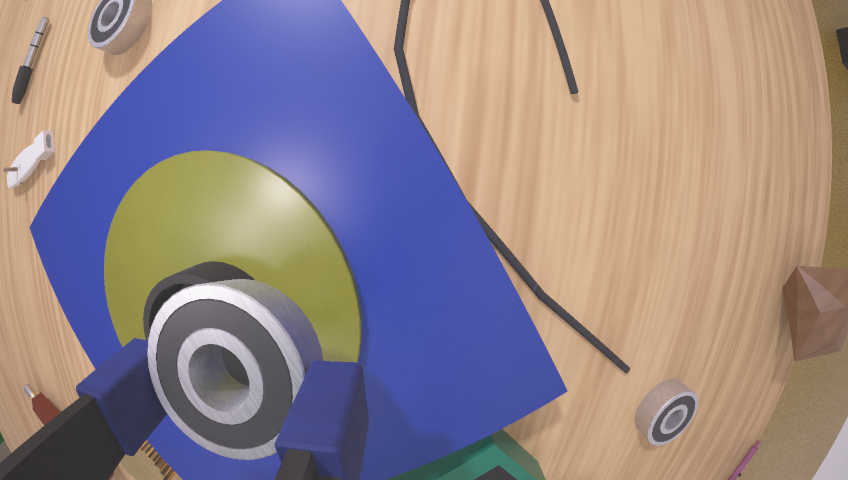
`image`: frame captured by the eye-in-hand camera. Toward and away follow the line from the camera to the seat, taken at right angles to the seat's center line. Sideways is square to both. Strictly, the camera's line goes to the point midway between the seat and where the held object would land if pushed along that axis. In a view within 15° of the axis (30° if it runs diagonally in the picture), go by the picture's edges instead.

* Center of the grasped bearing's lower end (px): [247, 358]
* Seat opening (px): [197, 347]
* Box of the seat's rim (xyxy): [149, 283, 255, 403]
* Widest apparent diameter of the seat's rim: 133 px
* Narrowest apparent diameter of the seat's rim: 89 px
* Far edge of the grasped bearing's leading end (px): [202, 396]
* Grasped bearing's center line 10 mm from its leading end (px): [224, 374]
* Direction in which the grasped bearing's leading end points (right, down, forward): [-0.07, 0.04, 1.00]
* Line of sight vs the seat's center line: 44 deg
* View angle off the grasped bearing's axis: 30 deg
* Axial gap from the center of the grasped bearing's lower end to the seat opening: 9.4 mm
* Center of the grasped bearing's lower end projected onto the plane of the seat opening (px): [265, 338]
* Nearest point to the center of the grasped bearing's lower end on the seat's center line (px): [176, 365]

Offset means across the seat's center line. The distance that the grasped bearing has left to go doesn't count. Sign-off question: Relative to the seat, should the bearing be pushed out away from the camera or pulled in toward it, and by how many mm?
Out away from the camera, 17.5 mm

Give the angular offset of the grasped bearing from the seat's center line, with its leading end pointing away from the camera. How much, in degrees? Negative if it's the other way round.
9

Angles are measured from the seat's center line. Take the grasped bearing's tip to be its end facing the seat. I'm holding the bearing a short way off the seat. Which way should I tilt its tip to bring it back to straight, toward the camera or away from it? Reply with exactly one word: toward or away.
toward

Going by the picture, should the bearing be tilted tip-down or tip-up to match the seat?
tip-up

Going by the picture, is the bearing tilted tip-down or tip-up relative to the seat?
tip-down
